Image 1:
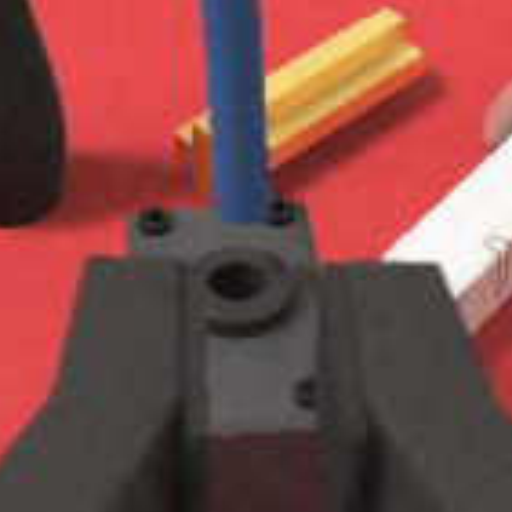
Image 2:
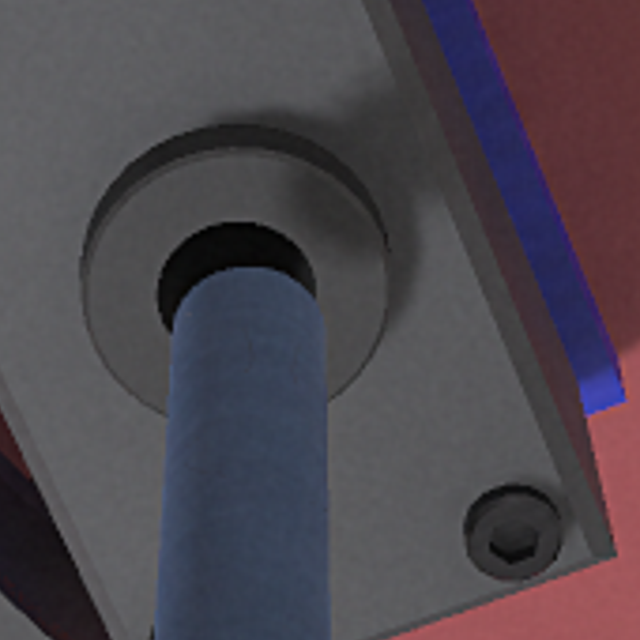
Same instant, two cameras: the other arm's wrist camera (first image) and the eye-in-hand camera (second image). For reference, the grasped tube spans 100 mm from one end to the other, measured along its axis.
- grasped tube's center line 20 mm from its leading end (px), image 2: (245, 493)
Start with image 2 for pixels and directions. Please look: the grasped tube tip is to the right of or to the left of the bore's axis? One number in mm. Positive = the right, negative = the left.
0.6
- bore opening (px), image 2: (236, 294)
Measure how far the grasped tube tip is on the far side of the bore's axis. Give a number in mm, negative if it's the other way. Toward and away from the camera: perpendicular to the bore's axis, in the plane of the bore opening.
-3.2
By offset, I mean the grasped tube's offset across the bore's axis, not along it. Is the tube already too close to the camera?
Yes
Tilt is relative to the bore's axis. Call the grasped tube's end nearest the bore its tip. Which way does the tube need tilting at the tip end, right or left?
Left
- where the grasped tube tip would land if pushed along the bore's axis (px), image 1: (244, 269)
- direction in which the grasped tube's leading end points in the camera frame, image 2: [0.08, -0.49, 0.87]
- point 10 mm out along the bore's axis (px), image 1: (235, 234)
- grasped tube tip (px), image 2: (248, 336)
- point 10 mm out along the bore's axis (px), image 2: (240, 363)
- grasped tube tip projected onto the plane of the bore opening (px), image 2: (243, 247)
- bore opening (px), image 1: (237, 281)
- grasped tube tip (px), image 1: (243, 208)
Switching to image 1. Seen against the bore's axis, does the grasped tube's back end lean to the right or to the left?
left
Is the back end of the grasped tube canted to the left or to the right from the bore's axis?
left
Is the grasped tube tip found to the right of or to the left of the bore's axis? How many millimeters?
right, 1.3 mm
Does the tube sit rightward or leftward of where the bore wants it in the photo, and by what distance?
Rightward, 1.3 mm
